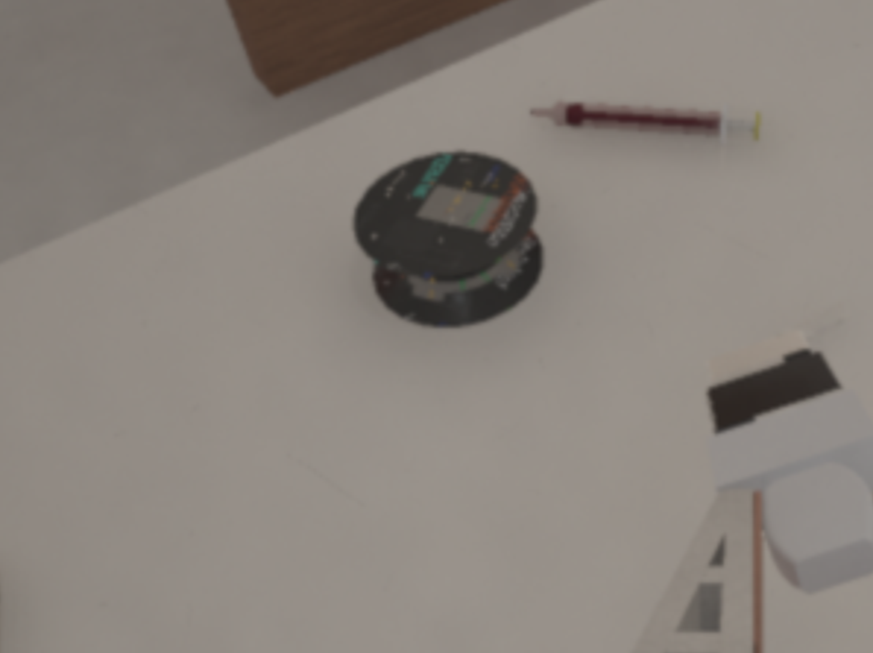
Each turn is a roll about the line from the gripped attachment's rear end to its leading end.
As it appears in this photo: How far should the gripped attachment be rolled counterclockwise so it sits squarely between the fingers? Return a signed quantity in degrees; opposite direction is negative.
-17

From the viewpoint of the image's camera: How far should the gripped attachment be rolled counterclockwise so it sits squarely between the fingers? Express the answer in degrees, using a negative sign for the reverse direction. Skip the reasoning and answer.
-17
